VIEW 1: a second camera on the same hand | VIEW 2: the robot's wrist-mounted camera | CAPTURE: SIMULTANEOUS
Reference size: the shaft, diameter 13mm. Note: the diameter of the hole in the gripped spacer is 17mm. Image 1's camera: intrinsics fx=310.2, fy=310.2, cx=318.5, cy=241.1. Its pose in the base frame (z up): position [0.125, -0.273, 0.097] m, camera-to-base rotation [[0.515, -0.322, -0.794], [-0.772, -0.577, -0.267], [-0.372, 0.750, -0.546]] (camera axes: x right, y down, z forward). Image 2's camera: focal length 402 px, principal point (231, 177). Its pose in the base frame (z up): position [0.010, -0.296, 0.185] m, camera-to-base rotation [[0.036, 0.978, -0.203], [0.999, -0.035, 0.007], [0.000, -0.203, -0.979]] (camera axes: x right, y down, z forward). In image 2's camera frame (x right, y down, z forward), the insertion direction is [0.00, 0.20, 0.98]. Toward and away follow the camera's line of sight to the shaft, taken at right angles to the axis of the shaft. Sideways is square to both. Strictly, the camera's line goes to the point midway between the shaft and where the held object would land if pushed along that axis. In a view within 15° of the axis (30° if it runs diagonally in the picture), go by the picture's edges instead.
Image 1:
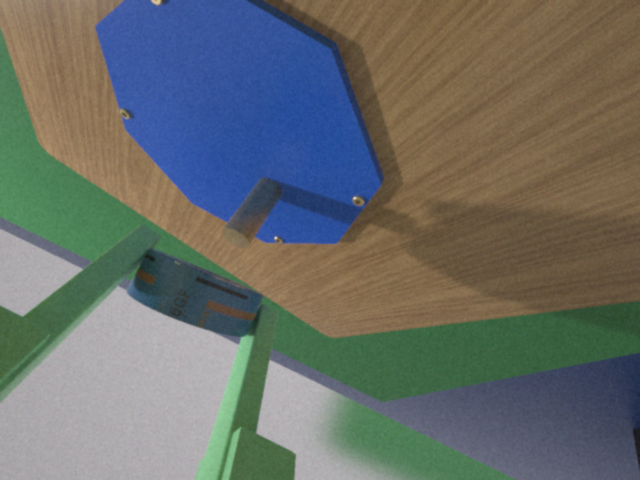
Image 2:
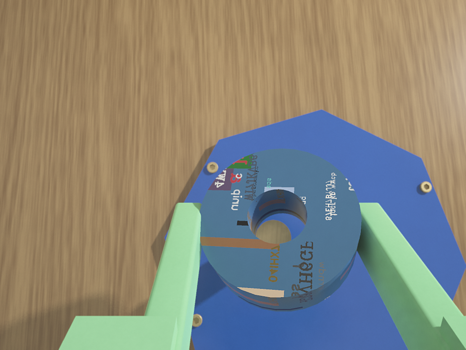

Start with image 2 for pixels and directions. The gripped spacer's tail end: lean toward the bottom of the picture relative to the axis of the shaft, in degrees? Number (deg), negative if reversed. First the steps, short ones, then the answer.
Leading end at (281, 237)
10 mm back along its center line: (278, 224)
If it were straight, that would be at (285, 235)
The difference has a component of 11.1 px toward the top of the picture
At about 3.41 px/mm, that's 11.1 / 3.41 = 3.3 mm
Its tail end leans asin(3.3 / 10) = 19° that way, so its leading end points toward the bottom of the picture
Answer: -19
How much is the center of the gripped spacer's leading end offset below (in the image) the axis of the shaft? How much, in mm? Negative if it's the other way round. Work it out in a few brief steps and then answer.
Leading end at (281, 237), shaft at (273, 237)
Gap along the axis ≈ 18.8 mm
Pushed straight on, it lands at (275, 240)
Its miss has a component of 2.8 px toward the bottom of the picture
Scale that way ≈ 2.78 px/mm
Offset = 2.8 / 2.78 = 1.0 mm
Answer: 1.0
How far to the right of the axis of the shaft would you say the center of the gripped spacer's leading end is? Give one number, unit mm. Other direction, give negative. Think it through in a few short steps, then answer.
Leading end at (281, 237), shaft at (273, 237)
Gap along the axis ≈ 18.8 mm
Pushed straight on, it lands at (275, 240)
Its miss has a component of 1.7 px to the right
Scale that way ≈ 2.75 px/mm
Offset = 1.7 / 2.75 = 0.6 mm
Answer: 0.6
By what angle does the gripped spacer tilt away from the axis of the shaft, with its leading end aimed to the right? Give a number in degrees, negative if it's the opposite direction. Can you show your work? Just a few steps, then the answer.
Leading end at (281, 237)
10 mm back along its center line: (278, 224)
If it were straight, that would be at (285, 235)
The difference has a component of 6.3 px to the left
At about 3.39 px/mm, that's 6.3 / 3.39 = 1.9 mm
Its tail end leans asin(1.9 / 10) = 11° that way, so its leading end points to the right
Answer: 11
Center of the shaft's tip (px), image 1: (235, 238)
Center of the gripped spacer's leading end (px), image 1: (209, 272)
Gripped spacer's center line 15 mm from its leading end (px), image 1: (192, 308)
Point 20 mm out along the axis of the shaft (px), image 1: (208, 276)
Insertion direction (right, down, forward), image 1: [0.37, -0.75, 0.55]
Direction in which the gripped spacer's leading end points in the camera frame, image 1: [0.38, -0.90, 0.20]
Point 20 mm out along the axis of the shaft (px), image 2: (279, 234)
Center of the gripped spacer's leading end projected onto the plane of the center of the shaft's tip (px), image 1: (235, 236)
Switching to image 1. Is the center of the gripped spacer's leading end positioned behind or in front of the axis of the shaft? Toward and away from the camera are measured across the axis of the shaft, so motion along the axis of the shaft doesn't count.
In front
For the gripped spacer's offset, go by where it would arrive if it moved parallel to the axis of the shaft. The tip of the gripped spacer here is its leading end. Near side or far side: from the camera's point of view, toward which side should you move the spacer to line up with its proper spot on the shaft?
Far side
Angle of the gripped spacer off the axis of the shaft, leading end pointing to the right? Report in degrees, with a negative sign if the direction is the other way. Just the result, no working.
-9
